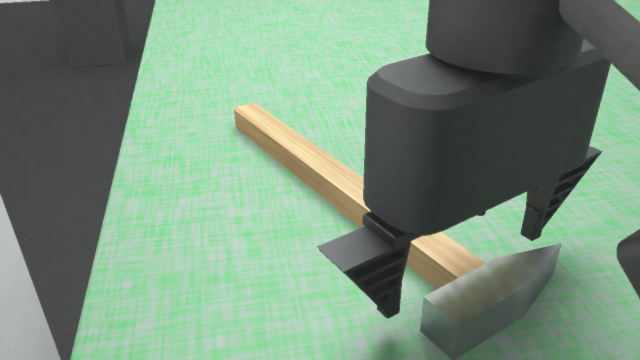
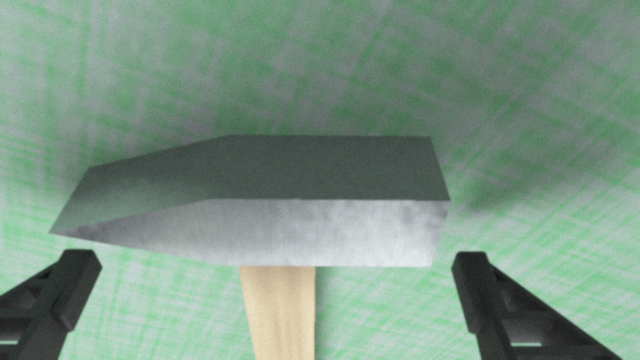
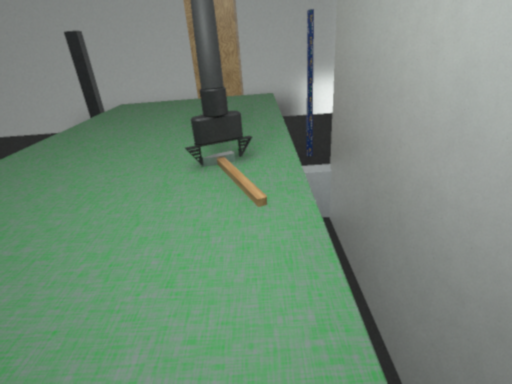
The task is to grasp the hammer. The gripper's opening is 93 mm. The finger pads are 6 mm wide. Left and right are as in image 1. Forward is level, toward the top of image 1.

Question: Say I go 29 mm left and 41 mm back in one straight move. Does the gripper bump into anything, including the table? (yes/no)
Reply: yes
